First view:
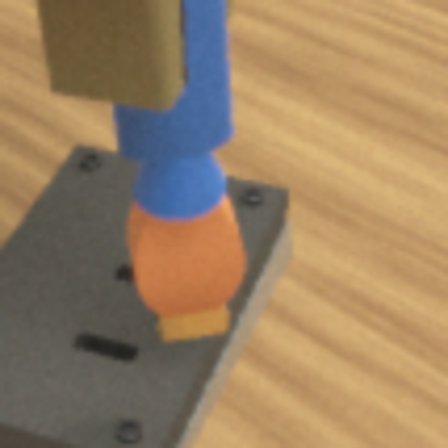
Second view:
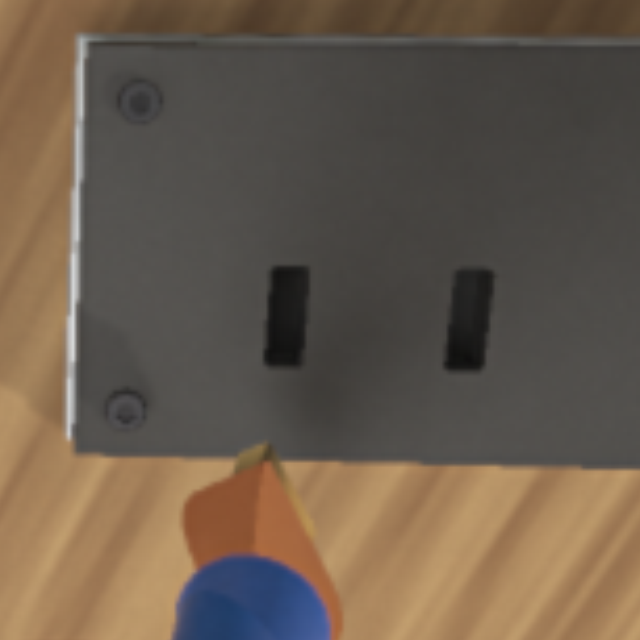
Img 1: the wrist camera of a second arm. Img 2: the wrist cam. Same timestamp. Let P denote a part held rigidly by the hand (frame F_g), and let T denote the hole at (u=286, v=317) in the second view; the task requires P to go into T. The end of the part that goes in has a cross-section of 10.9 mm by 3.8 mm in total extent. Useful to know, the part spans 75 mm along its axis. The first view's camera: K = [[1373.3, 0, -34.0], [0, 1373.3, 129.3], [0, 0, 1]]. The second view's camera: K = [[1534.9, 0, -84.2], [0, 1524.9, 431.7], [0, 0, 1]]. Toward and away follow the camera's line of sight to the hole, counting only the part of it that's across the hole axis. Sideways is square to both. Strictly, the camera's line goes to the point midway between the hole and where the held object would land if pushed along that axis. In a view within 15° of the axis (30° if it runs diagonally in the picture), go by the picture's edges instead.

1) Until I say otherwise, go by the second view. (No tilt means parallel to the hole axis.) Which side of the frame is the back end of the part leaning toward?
Left
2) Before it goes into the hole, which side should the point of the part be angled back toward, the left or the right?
It should be angled back toward the left.
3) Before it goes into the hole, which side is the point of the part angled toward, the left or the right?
It's angled toward the right.
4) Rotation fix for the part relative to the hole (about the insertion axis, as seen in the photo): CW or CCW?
CW
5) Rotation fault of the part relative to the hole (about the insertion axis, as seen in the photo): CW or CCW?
CCW
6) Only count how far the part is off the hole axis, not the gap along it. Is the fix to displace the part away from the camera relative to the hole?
No
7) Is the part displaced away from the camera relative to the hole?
Yes
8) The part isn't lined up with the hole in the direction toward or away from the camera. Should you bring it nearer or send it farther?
Nearer
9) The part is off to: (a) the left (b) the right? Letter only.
a
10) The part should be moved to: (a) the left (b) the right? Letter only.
b
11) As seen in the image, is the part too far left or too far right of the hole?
Too far left
